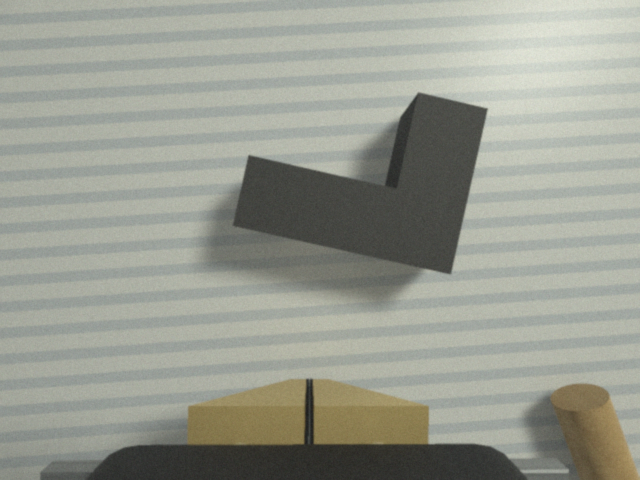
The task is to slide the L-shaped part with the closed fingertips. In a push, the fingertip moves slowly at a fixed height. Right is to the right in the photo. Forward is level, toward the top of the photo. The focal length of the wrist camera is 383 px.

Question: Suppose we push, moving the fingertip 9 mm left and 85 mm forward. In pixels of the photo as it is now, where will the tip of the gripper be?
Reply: [286, 180]

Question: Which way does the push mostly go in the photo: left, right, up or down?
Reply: up

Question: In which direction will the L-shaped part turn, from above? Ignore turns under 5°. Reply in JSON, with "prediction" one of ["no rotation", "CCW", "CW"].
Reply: {"prediction": "CW"}

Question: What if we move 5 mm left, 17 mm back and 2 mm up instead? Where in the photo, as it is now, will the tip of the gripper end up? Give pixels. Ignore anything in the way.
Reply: [295, 446]
